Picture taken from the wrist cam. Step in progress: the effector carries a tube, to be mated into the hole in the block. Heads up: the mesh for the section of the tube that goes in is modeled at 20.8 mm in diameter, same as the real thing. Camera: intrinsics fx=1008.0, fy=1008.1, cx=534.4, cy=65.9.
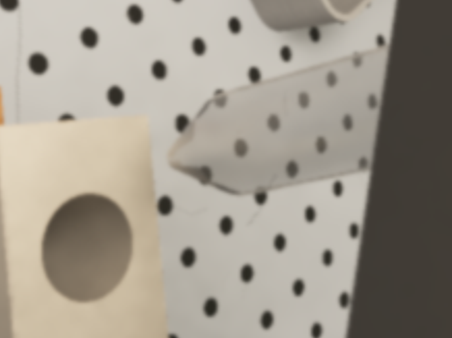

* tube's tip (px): (177, 157)
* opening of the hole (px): (89, 247)
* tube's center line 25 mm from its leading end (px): (259, 137)
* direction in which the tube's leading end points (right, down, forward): [-0.82, 0.20, 0.53]
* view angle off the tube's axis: 38 degrees
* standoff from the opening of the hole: 14 mm
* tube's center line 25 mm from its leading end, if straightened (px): (270, 149)
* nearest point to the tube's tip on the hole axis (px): (139, 245)

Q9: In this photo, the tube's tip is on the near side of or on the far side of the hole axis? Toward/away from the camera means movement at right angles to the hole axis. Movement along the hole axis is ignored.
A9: far side

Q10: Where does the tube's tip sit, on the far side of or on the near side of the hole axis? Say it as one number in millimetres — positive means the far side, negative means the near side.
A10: 10

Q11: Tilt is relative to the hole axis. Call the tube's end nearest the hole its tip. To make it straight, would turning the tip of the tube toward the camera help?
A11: Yes

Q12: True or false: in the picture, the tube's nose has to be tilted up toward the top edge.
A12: True

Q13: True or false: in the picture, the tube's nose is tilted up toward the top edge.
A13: False
